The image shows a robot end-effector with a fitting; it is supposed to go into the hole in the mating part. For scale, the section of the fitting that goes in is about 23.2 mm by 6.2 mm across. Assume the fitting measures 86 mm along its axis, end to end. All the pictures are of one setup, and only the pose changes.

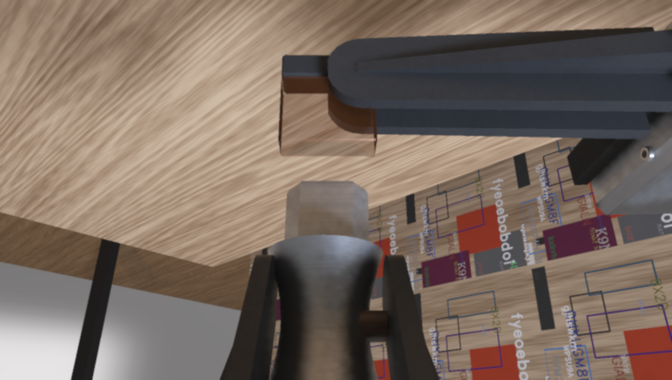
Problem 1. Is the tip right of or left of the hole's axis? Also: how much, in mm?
left, 0.2 mm

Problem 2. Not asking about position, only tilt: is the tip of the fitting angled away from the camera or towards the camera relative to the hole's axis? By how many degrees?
0°

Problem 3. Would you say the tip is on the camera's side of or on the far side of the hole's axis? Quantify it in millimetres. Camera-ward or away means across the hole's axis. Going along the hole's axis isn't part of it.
far side, 6.6 mm

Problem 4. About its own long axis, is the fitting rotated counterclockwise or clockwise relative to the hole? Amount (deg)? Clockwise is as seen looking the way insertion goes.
counterclockwise, 2°
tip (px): (326,185)
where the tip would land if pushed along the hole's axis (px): (327,160)
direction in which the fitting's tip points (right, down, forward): [0.01, -0.90, 0.44]

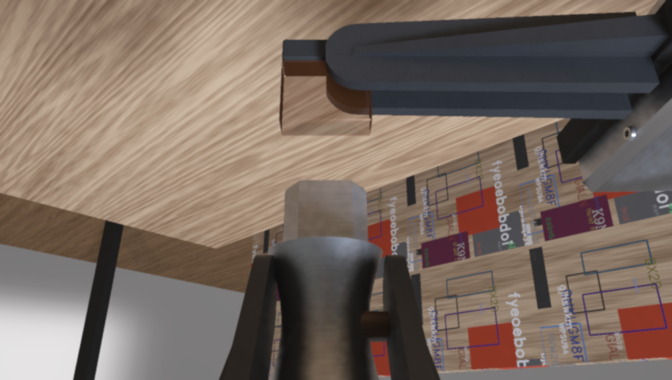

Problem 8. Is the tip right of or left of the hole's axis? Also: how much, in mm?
0.0 mm

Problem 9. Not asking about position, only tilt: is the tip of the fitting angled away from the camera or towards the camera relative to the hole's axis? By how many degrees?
0°

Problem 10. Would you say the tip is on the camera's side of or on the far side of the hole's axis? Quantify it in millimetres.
0.0 mm

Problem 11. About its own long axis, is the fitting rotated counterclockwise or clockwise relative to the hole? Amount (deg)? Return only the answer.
0°
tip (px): (325,184)
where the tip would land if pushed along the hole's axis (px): (325,128)
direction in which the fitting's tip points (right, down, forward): [0.00, -0.91, 0.41]

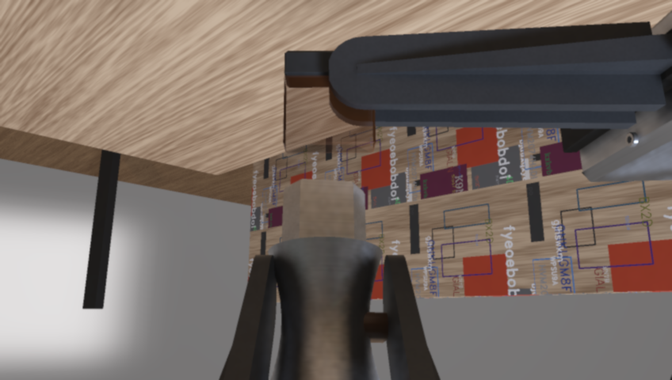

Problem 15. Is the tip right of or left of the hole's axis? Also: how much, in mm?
left, 1.1 mm

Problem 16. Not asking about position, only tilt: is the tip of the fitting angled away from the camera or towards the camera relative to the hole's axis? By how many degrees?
away, 10°

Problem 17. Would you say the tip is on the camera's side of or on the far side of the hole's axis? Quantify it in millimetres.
camera's side, 5.2 mm

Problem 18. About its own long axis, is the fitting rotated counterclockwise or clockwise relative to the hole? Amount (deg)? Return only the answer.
clockwise, 7°
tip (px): (325,184)
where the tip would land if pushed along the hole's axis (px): (325,142)
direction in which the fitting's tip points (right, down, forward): [0.00, -0.91, 0.41]

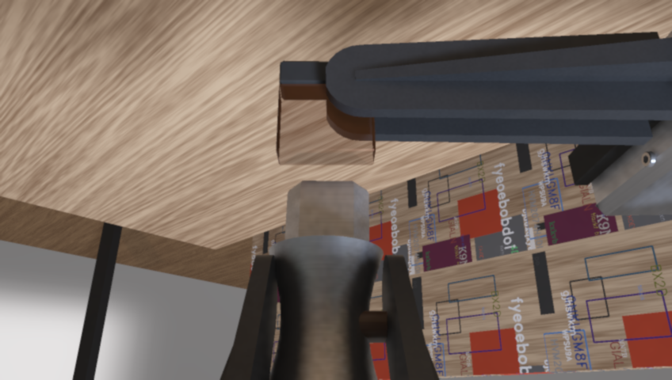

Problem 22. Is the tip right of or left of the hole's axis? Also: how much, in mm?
right, 0.5 mm

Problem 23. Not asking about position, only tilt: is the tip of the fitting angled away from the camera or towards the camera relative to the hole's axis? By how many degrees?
away, 2°

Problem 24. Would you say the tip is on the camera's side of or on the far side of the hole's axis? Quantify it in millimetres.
far side, 5.8 mm

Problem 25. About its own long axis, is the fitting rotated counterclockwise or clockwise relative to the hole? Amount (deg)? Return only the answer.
counterclockwise, 2°
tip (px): (327,185)
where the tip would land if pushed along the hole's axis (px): (327,167)
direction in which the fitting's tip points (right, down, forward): [0.01, -0.90, 0.43]

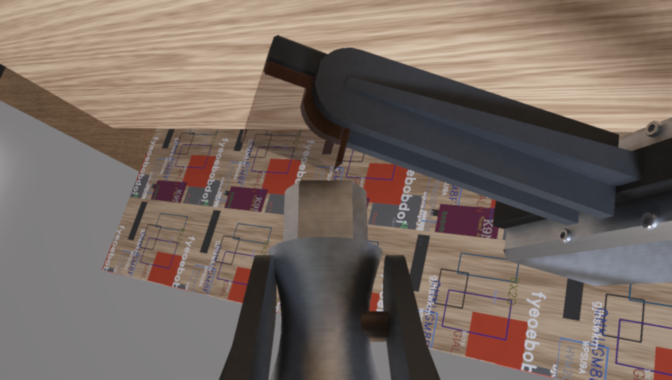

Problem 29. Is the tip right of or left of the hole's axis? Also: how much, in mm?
right, 11.3 mm

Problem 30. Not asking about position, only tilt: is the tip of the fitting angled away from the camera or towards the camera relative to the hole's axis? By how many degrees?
away, 9°

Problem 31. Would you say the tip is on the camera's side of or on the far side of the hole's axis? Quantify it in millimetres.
far side, 7.4 mm

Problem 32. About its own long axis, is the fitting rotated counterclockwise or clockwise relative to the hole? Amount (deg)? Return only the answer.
counterclockwise, 17°
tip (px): (325,184)
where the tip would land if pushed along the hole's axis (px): (328,172)
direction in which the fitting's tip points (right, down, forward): [0.00, -0.91, 0.41]

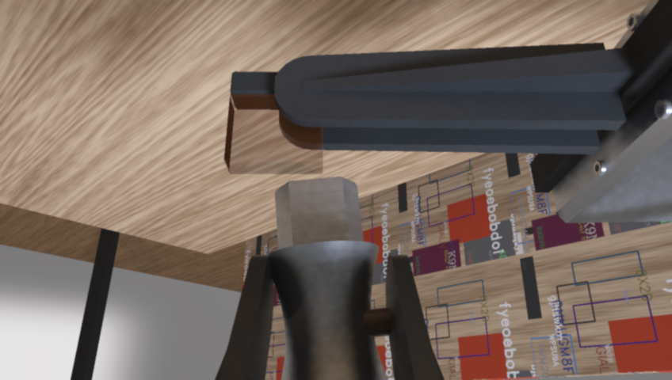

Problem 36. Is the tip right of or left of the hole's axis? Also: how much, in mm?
right, 11.4 mm

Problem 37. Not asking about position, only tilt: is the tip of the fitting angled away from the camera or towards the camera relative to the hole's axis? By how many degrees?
towards, 5°

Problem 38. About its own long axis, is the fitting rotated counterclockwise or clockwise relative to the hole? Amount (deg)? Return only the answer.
0°
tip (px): (315,182)
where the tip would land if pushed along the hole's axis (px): (315,167)
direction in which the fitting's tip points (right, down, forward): [-0.10, -0.94, 0.32]

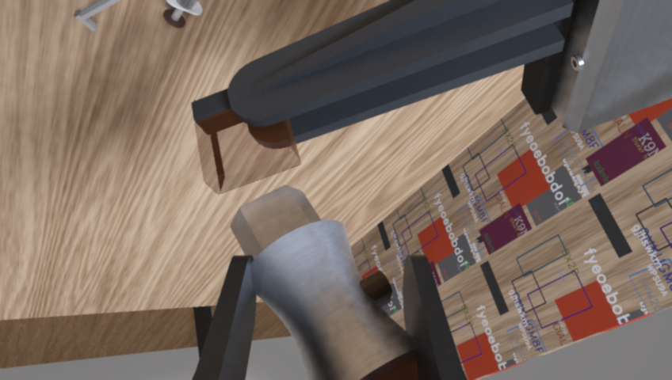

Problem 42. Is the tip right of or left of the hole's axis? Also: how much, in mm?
right, 1.2 mm

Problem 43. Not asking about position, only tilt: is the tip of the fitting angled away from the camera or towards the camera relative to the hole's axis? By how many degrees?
away, 5°

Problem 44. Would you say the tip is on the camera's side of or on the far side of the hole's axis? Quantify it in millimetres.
far side, 3.0 mm

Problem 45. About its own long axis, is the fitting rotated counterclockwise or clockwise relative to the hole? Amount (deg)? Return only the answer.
clockwise, 14°
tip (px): (264,201)
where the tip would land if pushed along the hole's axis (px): (259,177)
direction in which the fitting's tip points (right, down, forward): [-0.50, -0.72, 0.48]

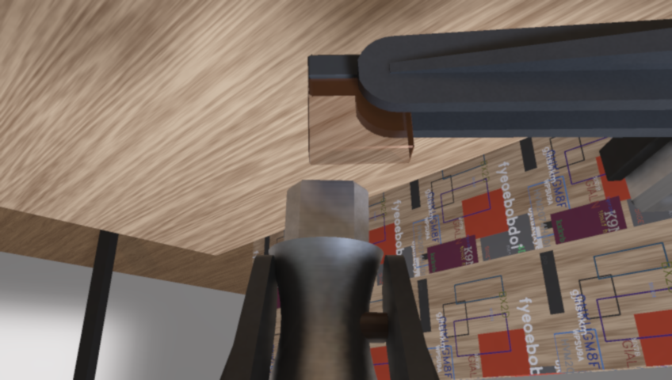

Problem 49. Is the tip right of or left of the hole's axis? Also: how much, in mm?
left, 9.1 mm

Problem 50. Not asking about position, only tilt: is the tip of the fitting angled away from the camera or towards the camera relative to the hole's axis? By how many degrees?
0°

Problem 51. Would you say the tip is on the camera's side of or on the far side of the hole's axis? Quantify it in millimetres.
far side, 12.6 mm

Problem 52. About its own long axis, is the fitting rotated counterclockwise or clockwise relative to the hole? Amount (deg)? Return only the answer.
0°
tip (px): (327,184)
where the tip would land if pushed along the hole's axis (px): (327,178)
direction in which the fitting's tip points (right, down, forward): [0.01, -0.91, 0.40]
